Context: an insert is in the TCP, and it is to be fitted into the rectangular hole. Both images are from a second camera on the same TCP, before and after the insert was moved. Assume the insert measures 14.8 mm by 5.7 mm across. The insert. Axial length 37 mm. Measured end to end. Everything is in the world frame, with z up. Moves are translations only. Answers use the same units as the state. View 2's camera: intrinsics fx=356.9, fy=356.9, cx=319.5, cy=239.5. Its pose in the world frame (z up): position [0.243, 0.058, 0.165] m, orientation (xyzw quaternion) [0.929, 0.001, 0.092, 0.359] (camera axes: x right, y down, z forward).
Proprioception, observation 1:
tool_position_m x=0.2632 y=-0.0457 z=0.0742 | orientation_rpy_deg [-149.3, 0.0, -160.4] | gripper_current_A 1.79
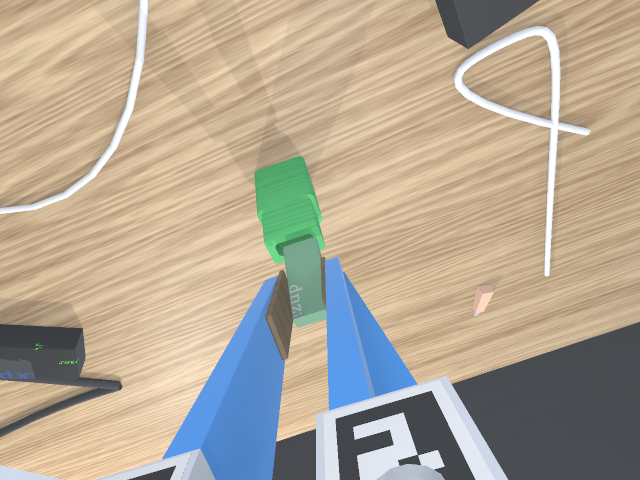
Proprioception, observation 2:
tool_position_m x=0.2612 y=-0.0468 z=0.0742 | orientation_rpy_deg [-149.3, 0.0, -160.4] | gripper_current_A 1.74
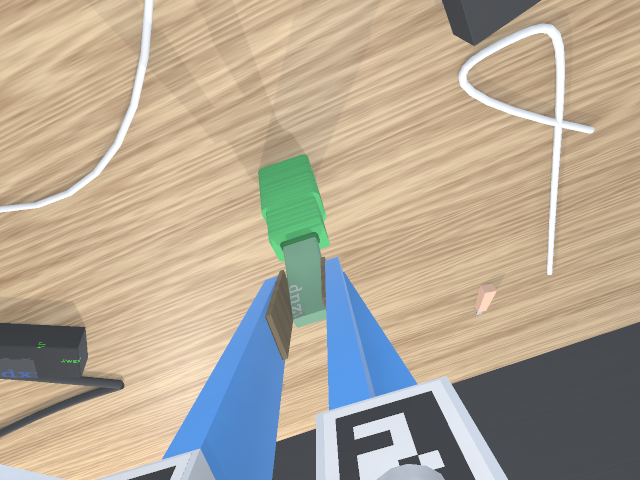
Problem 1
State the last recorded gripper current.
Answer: 1.74 A
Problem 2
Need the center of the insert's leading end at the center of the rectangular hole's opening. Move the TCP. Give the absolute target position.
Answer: x=0.2612 y=-0.0467 z=0.0722
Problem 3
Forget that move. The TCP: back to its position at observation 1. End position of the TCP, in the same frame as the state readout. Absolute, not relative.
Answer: x=0.2632 y=-0.0457 z=0.0742
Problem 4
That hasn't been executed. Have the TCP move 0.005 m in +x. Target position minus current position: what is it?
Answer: x=0.0050 y=0.0000 z=0.0000
